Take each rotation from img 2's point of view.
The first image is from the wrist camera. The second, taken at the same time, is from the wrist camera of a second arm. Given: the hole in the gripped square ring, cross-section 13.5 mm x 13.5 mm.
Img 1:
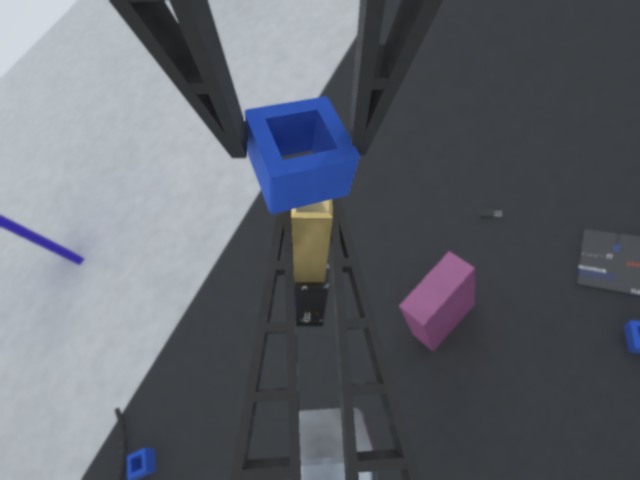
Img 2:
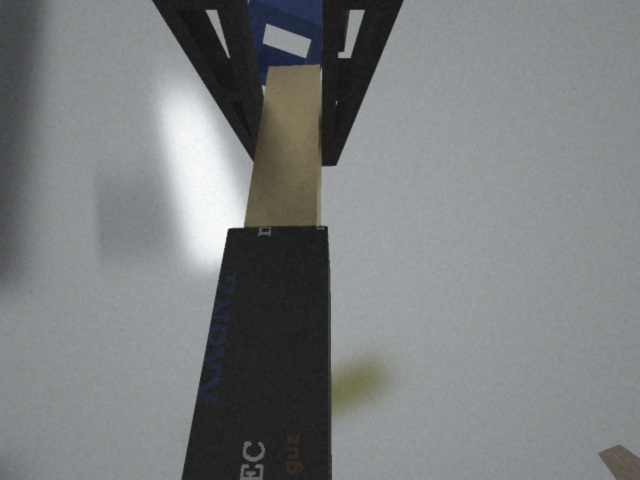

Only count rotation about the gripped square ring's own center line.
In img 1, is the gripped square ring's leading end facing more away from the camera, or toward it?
away

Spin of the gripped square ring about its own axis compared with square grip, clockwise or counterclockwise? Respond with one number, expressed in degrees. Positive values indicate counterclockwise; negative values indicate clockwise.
-20

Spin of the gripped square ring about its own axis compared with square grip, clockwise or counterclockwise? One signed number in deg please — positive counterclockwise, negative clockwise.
-20
